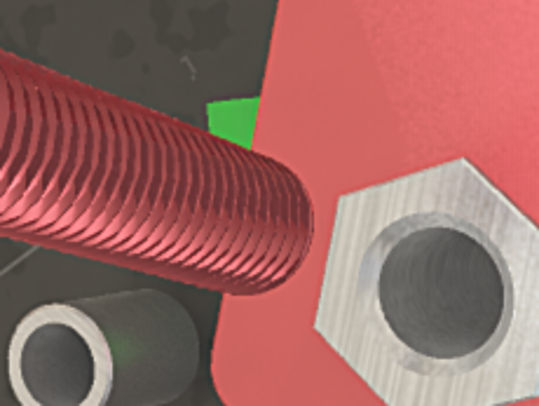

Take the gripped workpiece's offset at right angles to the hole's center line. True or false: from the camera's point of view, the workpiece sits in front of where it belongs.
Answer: False

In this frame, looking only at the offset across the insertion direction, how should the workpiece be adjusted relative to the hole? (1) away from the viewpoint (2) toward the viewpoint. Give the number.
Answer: 2

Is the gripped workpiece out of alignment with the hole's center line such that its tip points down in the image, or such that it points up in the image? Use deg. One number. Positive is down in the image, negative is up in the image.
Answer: 11

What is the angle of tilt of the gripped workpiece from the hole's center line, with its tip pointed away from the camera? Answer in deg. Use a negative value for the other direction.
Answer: 3

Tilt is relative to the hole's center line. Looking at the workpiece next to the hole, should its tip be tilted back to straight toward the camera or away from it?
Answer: Its tip should be tilted back toward the camera.

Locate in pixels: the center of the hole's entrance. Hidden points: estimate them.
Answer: (433, 294)

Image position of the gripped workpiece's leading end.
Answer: (251, 225)

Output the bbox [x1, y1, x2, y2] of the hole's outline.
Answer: [372, 228, 498, 360]

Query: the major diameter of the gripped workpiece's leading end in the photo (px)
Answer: 131 px

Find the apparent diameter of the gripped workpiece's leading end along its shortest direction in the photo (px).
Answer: 117 px

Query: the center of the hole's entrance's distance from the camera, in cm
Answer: 25.5 cm

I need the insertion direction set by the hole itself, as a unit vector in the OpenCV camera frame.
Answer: [0.58, 0.00, 0.81]

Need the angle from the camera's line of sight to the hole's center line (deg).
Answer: 23 deg

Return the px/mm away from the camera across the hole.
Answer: 7.6

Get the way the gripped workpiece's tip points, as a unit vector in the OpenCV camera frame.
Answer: [0.56, 0.20, 0.80]

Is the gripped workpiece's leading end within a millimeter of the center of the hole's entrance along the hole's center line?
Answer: no

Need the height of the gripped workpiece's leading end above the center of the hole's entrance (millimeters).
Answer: 37.1 mm

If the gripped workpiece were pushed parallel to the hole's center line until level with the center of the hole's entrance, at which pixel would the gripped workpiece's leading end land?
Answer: (387, 207)

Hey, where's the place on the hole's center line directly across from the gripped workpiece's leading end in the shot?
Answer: (301, 325)

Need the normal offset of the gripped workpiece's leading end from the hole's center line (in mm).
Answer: 12.1 mm
